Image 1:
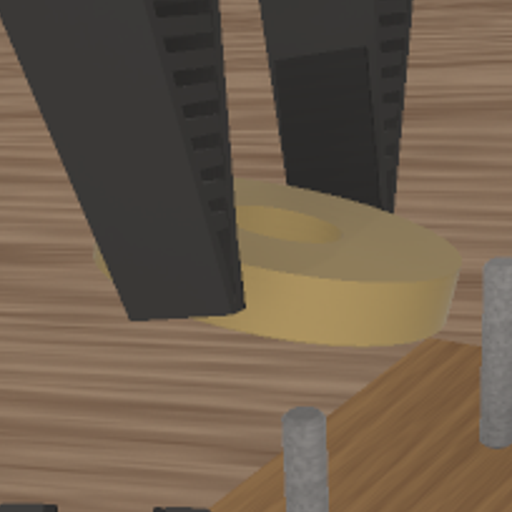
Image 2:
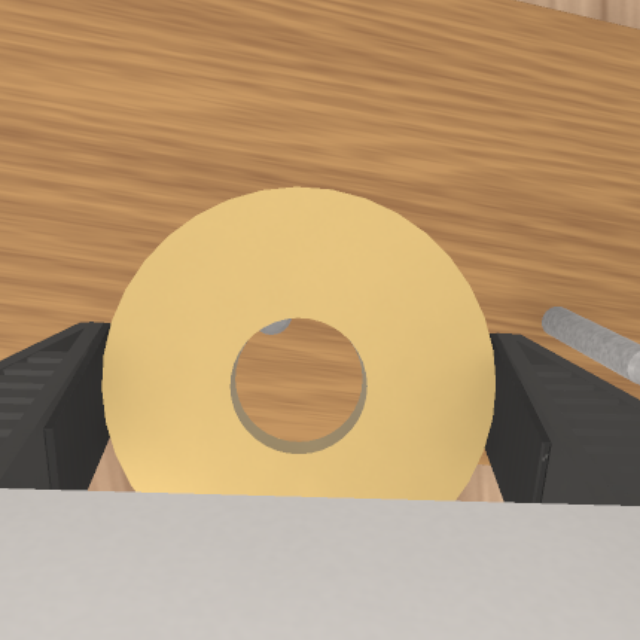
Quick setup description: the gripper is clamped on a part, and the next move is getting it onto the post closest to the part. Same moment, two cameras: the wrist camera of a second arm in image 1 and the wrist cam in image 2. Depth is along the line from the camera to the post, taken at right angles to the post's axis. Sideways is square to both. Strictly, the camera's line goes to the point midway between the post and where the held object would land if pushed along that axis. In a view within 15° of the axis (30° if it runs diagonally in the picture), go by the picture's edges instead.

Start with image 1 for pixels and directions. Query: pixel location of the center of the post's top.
(303, 413)

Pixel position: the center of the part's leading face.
(268, 283)

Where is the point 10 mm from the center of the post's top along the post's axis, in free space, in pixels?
(300, 352)

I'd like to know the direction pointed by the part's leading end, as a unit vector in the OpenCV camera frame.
[-0.15, 0.88, 0.45]

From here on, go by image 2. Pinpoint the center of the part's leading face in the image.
(298, 379)

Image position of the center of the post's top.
(272, 316)

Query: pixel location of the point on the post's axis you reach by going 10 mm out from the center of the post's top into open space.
(282, 331)

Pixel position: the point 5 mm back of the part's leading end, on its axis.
(298, 383)

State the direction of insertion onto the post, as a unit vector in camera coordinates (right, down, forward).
[-0.17, -0.28, 0.94]

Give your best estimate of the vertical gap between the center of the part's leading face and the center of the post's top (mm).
20.9

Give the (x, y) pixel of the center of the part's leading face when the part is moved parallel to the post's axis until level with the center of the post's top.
(277, 341)

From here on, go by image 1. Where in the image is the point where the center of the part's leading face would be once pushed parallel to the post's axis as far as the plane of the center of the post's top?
(275, 412)

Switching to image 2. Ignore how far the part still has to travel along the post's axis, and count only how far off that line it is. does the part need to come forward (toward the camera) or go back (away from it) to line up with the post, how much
forward, 4.1 mm

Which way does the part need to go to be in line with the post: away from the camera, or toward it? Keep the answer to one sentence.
It needs to go toward the camera.

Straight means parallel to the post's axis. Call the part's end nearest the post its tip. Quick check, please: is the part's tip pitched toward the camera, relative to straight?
No

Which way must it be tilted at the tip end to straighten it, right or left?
left

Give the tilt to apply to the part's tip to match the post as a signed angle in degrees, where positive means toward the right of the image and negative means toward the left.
-3.0°
